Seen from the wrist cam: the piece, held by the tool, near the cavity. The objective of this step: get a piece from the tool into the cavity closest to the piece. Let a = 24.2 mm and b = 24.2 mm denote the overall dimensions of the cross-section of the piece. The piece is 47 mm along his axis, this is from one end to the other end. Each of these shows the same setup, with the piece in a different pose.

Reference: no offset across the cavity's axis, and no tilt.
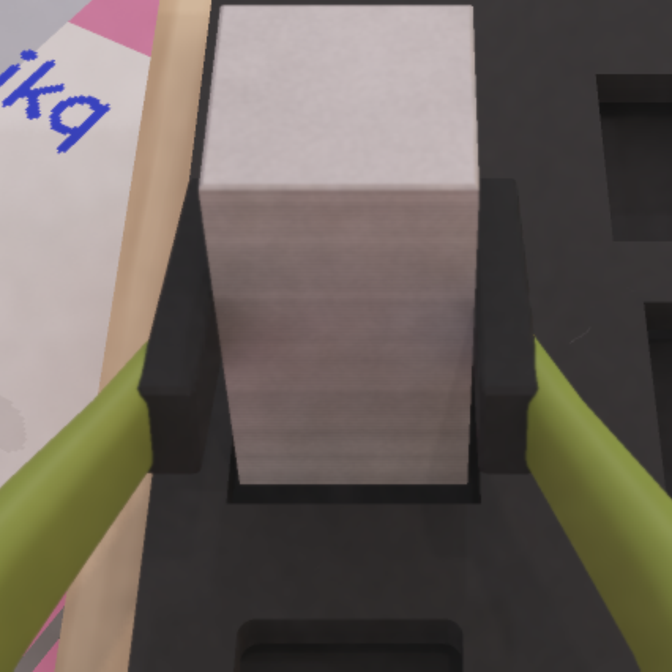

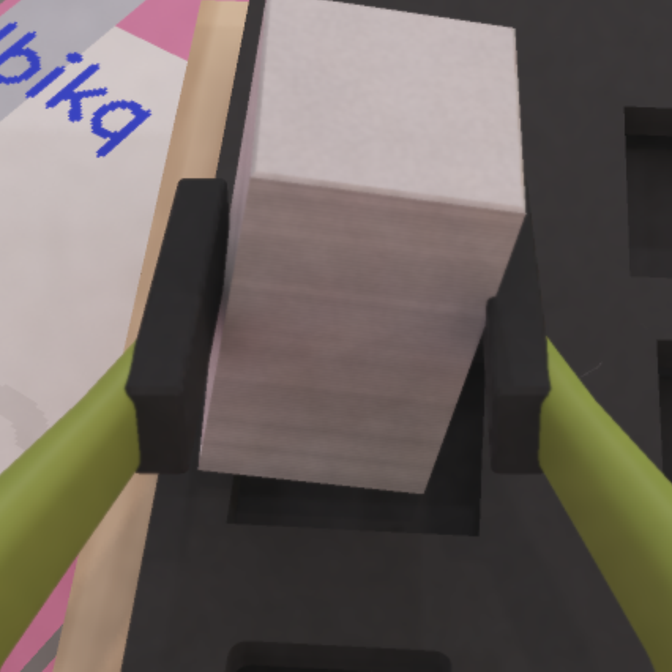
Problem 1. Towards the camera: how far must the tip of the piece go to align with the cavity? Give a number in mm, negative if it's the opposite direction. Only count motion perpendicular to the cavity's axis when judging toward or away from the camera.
+2.2

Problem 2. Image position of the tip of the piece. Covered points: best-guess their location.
(315, 391)

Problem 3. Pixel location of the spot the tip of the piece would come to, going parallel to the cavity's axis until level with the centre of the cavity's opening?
(317, 412)

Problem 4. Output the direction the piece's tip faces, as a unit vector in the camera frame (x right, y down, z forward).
[-0.19, 0.66, 0.73]

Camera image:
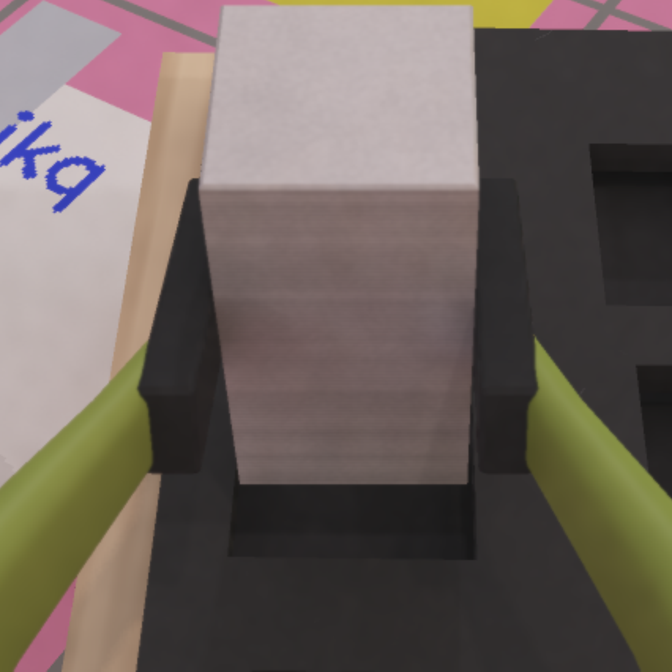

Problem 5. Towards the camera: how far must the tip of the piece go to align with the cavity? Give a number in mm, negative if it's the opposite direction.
+2.1

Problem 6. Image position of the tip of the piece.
(356, 394)

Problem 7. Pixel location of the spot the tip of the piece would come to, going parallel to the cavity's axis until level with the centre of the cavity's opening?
(356, 442)

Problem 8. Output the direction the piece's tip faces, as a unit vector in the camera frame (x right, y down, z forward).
[0.00, 0.67, 0.74]

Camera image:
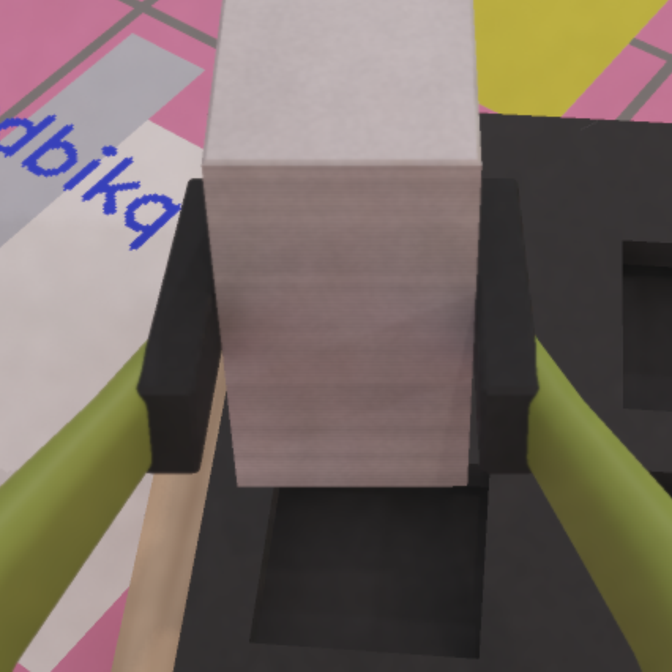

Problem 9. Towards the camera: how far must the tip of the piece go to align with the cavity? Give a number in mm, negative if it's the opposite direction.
+1.7

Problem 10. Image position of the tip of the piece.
(354, 399)

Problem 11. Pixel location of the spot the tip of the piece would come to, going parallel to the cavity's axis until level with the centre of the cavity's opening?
(361, 538)

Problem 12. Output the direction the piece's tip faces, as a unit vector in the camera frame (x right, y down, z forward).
[-0.01, 0.72, 0.70]
